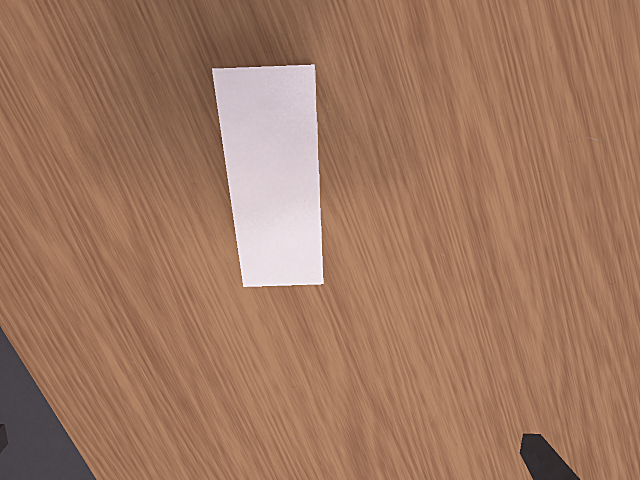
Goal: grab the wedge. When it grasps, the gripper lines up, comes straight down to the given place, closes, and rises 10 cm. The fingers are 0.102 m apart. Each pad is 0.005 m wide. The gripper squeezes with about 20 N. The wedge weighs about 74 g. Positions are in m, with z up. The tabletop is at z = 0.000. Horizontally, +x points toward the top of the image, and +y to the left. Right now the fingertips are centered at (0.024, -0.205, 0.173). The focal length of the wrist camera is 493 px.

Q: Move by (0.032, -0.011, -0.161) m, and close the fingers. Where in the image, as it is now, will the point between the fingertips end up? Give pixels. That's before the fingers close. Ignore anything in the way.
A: (321, 160)

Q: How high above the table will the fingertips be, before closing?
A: 0.012 m

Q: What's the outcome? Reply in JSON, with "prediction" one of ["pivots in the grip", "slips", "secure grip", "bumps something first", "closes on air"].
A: {"prediction": "secure grip"}

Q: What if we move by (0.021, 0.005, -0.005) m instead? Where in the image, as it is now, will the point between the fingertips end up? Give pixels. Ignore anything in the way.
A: (235, 329)

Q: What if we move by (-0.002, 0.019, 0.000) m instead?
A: (167, 447)
